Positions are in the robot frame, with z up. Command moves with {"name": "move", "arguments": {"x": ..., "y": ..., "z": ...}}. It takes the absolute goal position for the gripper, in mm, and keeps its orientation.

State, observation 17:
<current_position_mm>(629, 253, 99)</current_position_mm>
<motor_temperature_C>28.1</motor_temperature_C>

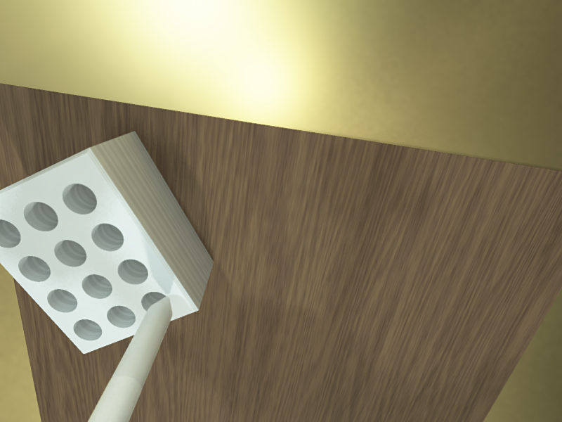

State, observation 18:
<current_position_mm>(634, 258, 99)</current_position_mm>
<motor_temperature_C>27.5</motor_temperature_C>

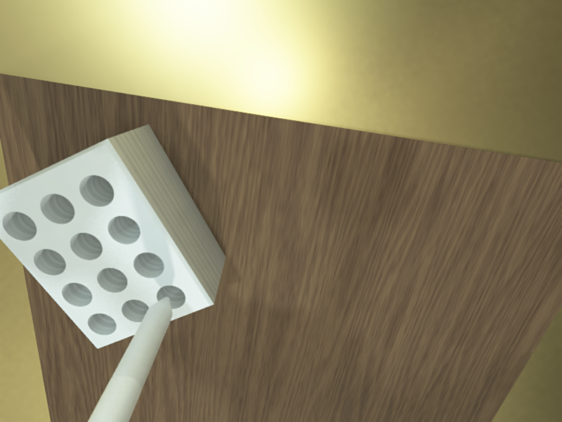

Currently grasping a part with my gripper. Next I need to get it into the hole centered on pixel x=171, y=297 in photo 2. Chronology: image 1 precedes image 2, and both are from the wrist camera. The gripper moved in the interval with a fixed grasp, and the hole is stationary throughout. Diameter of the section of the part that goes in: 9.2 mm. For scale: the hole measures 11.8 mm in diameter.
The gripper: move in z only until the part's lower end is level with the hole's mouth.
{"name": "move", "arguments": {"x": 634, "y": 258, "z": 97}}
